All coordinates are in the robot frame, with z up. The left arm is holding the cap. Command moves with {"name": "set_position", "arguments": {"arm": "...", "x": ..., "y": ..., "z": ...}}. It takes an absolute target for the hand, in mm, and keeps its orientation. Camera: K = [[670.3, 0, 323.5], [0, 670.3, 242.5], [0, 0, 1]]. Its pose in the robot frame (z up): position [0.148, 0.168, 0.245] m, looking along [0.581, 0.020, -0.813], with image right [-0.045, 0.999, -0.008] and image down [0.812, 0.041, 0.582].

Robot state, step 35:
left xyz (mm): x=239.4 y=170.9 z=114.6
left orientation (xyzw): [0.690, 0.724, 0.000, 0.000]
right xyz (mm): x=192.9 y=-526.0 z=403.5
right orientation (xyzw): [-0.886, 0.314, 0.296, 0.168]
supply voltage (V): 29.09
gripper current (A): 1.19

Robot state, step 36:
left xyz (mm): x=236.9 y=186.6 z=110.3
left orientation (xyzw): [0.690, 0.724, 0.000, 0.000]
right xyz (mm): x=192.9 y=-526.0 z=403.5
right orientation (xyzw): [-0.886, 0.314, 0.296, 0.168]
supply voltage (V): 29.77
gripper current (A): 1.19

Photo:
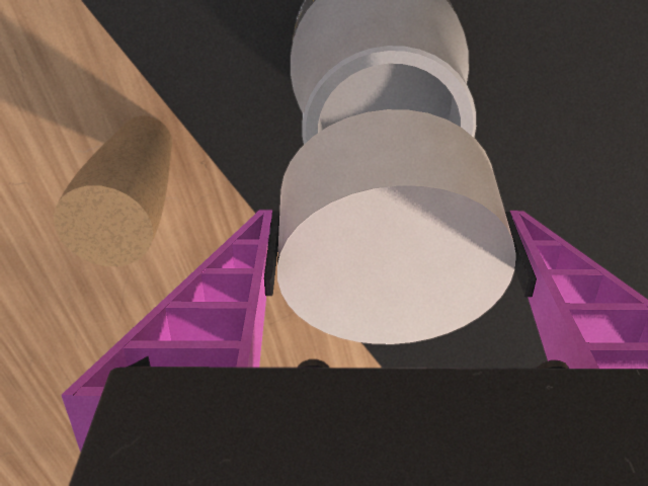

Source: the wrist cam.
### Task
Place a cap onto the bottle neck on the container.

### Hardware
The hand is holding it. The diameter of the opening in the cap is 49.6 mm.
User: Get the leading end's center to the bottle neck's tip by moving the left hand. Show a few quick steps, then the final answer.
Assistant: Now at x=236.9 y=186.6 z=110.3
Move by x=-4.6 y=2.0 z=-27.2
x: 236.9 - 4.6 = 232.3
y: 186.6 + 2.0 = 188.6
z: 110.3 - 27.2 = 83.1
=> {"name": "set_position", "arguments": {"arm": "left", "x": 232.3, "y": 188.6, "z": 83.1}}
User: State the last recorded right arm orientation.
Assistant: [-0.886, 0.314, 0.296, 0.168]
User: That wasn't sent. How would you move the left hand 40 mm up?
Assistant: {"name": "set_position", "arguments": {"arm": "left", "x": 236.9, "y": 186.6, "z": 150.3}}
